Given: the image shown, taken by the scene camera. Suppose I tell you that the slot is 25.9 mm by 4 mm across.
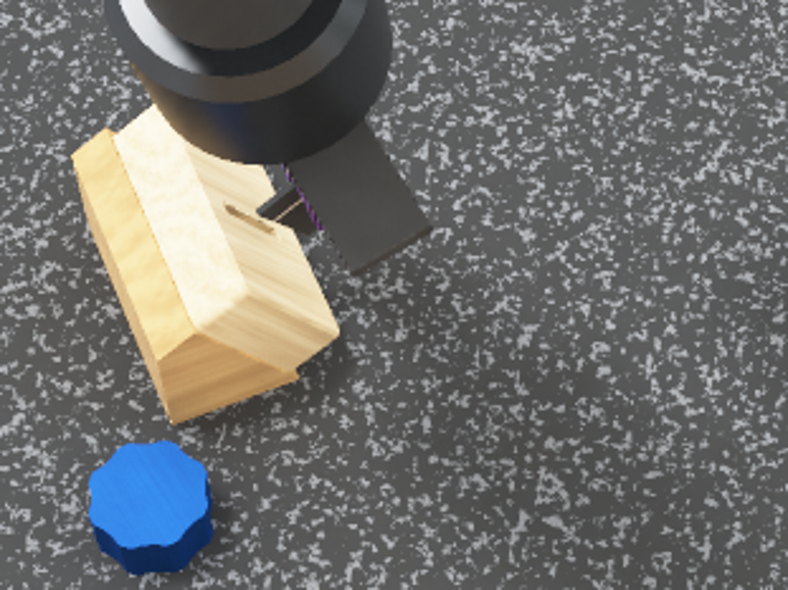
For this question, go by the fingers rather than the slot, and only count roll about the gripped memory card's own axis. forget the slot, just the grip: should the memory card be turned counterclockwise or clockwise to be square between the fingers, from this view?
counterclockwise

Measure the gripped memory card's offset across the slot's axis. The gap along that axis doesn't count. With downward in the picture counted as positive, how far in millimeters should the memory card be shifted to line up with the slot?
-5.7 mm

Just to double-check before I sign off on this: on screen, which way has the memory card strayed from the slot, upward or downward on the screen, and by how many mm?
Downward, 5.7 mm

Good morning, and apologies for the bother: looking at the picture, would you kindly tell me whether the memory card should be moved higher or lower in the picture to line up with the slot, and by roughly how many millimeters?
Higher, by 5.7 mm

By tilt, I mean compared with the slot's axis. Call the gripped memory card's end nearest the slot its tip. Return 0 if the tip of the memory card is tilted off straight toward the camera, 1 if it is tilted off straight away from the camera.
1

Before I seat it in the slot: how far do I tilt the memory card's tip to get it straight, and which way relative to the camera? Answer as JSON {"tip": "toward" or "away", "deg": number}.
{"tip": "toward", "deg": 4}

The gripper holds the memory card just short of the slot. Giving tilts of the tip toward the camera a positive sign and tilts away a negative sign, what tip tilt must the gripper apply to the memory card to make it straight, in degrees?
+4°
